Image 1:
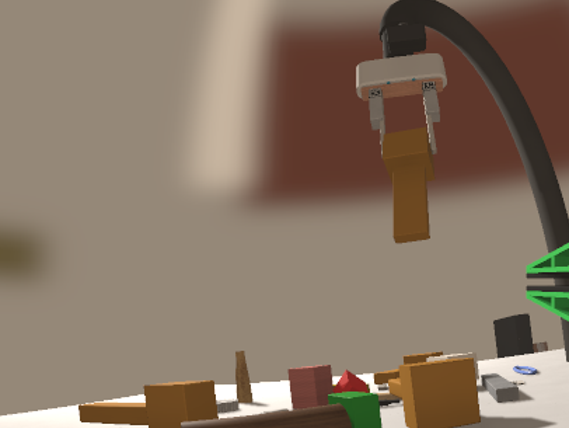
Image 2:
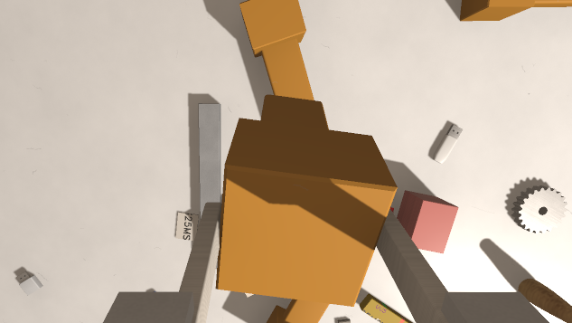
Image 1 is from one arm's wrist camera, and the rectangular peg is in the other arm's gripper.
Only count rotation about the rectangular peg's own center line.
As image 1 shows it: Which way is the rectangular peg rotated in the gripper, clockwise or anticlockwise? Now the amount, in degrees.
Anticlockwise, 7 deg

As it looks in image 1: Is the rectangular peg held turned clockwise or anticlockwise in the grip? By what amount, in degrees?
Anticlockwise, 7 deg
